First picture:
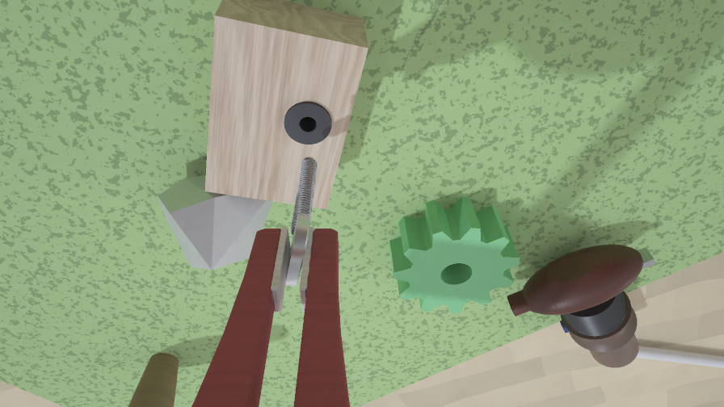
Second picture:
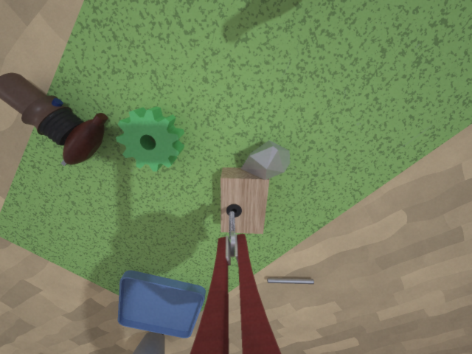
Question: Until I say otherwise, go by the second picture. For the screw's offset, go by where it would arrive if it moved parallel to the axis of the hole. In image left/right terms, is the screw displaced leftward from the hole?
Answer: Yes
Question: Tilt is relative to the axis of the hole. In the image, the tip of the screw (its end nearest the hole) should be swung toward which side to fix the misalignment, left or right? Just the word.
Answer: right
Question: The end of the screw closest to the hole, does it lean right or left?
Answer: It leans left.
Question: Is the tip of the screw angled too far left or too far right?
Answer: Too far left
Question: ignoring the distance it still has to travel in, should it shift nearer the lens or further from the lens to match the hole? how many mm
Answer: further from the lens, 6.1 mm
